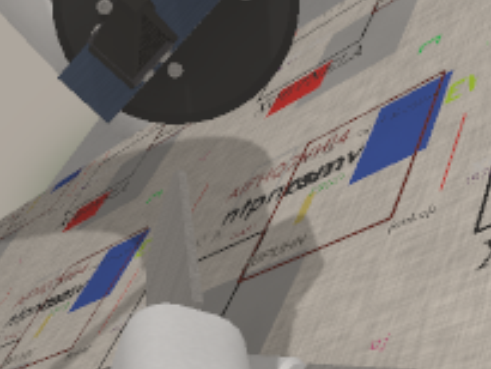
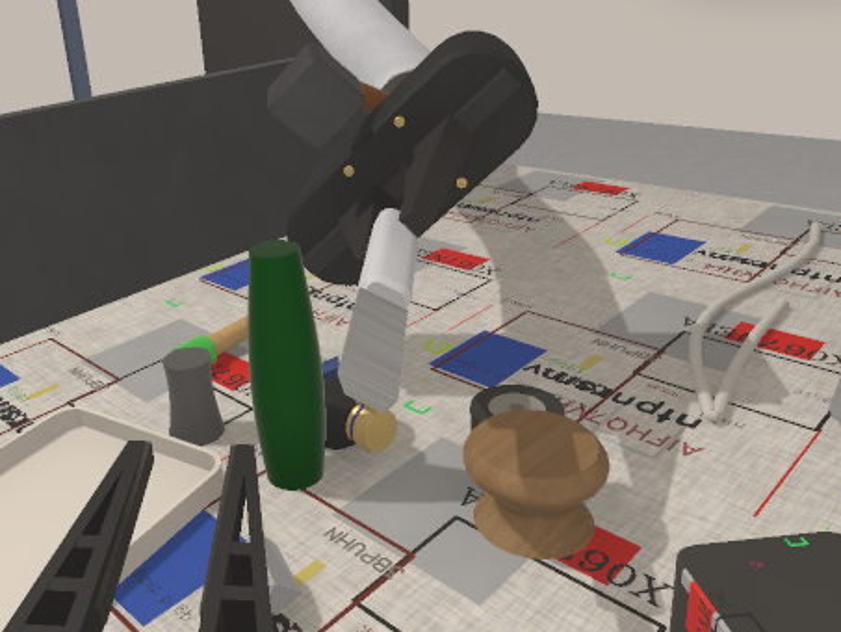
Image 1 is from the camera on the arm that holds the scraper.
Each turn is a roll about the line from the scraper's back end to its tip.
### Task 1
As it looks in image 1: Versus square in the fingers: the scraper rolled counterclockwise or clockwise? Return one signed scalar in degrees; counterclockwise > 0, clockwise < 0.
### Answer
-18

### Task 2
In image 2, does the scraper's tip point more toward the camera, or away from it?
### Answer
Toward

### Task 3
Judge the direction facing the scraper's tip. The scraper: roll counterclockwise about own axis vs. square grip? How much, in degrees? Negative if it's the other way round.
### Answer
+18
